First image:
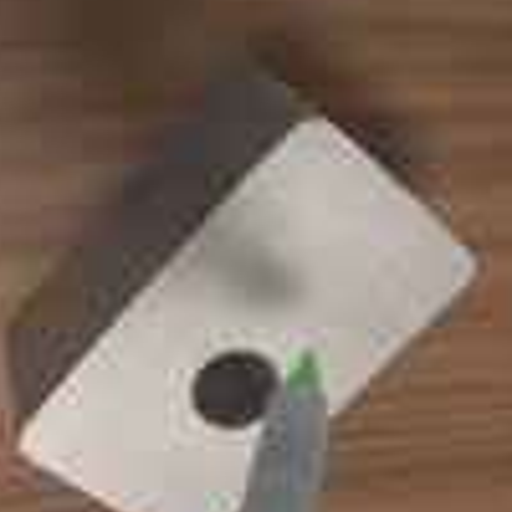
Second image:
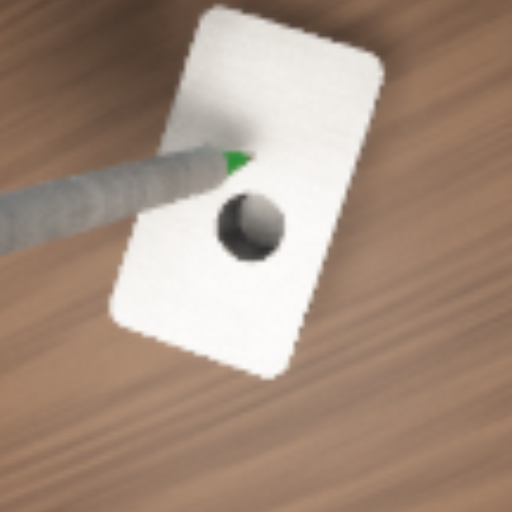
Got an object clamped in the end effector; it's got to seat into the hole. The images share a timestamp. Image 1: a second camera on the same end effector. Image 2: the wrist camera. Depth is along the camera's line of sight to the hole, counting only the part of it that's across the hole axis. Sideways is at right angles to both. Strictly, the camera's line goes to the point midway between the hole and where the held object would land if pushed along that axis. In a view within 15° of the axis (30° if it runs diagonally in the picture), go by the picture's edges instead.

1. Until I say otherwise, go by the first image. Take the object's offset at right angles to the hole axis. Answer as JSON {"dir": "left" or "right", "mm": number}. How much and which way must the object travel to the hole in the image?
{"dir": "left", "mm": 14.1}
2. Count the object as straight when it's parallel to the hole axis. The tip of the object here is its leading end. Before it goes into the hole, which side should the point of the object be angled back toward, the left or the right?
It should be angled back toward the left.
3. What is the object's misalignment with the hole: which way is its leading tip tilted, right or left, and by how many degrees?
Right, 17.7 degrees
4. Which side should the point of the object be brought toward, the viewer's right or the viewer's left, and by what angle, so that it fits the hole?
The viewer's left, 17.7°
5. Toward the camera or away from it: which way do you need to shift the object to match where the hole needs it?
Away
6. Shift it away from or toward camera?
Away
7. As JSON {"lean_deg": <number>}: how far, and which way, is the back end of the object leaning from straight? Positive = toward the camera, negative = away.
{"lean_deg": 11.4}
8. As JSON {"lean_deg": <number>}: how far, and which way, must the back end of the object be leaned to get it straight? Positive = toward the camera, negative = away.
{"lean_deg": -11.4}
